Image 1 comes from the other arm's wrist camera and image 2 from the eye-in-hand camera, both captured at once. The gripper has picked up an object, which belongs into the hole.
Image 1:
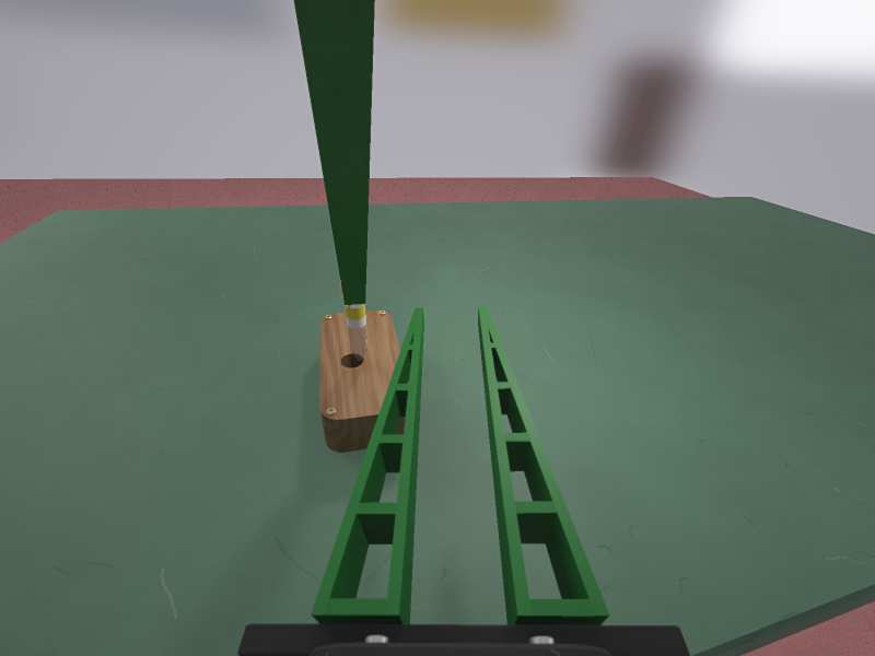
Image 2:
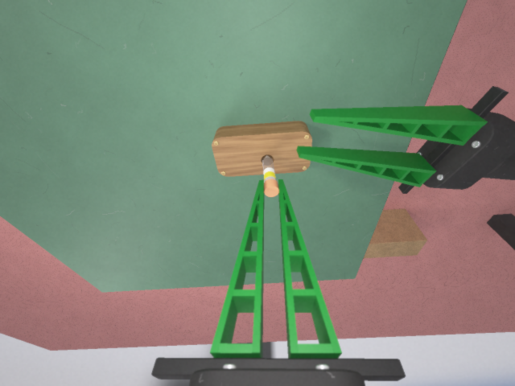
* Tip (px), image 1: (359, 359)
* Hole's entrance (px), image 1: (352, 360)
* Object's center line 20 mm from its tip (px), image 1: (357, 332)
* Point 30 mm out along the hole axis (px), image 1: (348, 317)
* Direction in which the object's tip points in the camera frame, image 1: [-0.05, 0.80, 0.60]
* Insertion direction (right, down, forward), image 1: [-0.06, 0.83, 0.56]
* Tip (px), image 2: (266, 156)
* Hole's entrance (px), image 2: (267, 160)
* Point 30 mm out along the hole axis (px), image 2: (268, 178)
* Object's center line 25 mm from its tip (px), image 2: (268, 171)
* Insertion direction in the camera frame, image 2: [-0.01, -0.66, 0.75]
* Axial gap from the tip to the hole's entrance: 0.2 mm
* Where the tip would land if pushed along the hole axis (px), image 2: (266, 156)
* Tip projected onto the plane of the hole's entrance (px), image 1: (359, 359)

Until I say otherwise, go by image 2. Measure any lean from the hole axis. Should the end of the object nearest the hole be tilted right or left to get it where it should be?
right

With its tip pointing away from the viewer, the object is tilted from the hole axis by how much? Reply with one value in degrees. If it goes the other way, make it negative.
-1

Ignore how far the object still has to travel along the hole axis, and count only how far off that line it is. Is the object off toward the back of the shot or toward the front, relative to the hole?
Toward the front

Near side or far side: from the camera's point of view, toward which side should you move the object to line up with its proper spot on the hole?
Far side
